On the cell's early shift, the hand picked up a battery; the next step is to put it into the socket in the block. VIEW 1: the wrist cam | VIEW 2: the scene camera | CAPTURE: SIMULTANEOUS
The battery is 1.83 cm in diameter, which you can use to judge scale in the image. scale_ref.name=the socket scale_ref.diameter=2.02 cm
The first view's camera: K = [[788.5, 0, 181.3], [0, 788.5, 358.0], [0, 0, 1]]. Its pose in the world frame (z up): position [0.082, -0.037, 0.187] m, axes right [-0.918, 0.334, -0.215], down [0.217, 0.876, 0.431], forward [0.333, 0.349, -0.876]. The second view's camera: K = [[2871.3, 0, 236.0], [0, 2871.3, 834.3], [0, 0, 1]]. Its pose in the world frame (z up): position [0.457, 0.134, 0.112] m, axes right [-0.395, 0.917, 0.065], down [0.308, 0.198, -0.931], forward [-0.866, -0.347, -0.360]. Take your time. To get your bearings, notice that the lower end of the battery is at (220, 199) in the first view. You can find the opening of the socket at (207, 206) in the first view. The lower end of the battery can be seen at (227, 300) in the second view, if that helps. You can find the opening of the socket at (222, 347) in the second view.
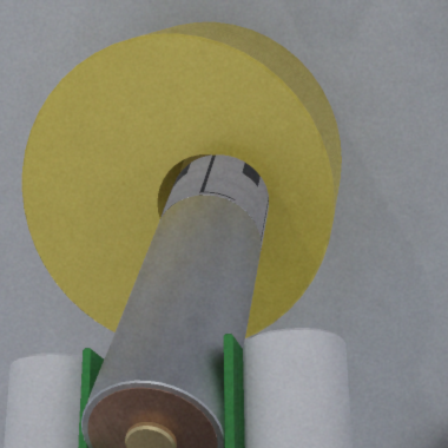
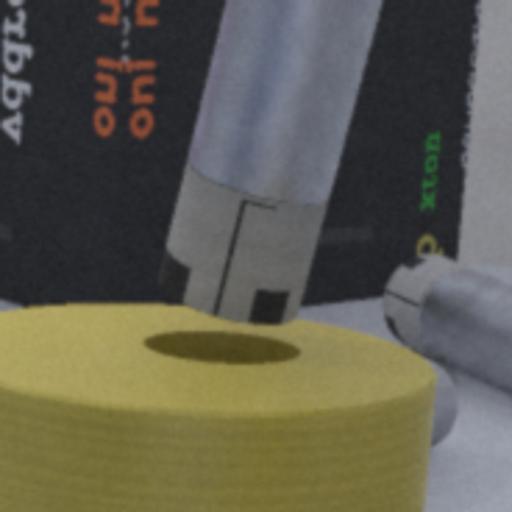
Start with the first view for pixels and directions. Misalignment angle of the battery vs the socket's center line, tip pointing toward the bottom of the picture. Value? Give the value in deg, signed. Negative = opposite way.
-12
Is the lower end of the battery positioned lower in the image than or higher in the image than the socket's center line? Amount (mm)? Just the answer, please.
higher, 3 mm
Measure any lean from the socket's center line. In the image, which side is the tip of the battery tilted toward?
Left
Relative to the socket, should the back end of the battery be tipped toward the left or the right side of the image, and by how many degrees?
Toward the left side, 2 degrees
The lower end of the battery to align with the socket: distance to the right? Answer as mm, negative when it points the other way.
-3
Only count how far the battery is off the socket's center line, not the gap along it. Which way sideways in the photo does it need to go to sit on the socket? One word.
left
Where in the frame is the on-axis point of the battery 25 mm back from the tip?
(200, 269)
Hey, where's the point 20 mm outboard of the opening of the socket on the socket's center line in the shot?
(185, 236)
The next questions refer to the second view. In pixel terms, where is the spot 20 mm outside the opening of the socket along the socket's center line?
(232, 188)
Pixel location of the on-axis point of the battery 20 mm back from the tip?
(266, 149)
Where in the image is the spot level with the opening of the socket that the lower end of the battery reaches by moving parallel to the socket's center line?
(224, 340)
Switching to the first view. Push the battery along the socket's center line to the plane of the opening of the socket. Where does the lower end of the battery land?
(225, 193)
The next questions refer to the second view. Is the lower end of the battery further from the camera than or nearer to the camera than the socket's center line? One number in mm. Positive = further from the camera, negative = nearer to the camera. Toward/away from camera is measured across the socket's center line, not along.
4
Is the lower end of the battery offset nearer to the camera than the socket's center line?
no
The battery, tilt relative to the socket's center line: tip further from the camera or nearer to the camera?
further
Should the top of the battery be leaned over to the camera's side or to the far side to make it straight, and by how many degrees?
To the far side, 6 degrees.
